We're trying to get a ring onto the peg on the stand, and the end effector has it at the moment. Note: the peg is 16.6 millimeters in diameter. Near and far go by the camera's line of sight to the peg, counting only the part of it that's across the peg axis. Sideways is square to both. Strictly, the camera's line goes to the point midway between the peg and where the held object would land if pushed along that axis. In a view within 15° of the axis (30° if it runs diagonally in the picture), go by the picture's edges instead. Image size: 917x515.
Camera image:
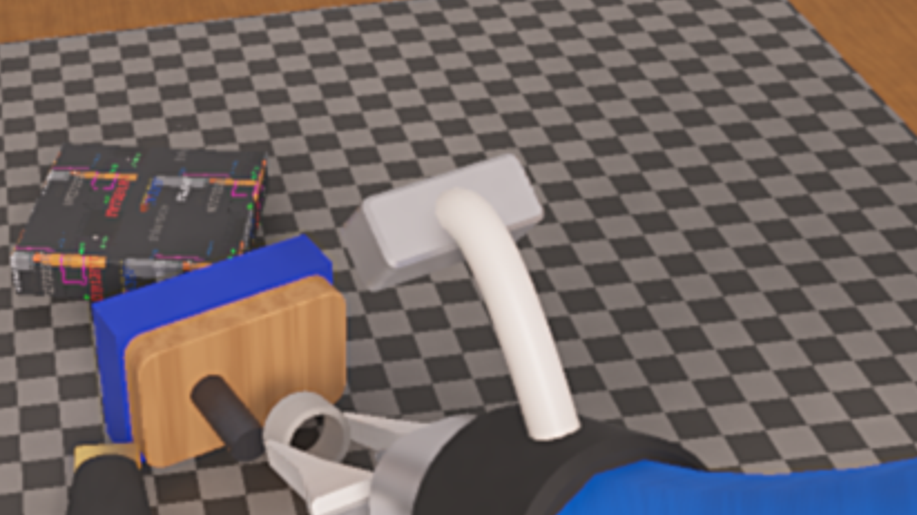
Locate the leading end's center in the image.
[297, 427]

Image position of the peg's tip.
[251, 445]

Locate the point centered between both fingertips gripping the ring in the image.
[306, 437]

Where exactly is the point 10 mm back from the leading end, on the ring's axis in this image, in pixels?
[310, 437]

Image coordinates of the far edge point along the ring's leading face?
[317, 450]

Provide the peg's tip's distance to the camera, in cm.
63.9 cm

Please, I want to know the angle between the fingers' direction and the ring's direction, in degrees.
14

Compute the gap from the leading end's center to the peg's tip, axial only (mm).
6

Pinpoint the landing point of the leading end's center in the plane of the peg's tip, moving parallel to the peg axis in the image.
[290, 418]

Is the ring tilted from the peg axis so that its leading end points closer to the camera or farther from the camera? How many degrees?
11° farther

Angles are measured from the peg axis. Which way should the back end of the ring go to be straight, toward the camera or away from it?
Away from the camera, by 11°.

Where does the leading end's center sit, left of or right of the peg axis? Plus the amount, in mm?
19 mm right

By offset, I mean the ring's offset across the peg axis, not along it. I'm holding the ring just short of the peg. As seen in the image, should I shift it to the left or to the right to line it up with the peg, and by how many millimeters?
To the left, 19 mm
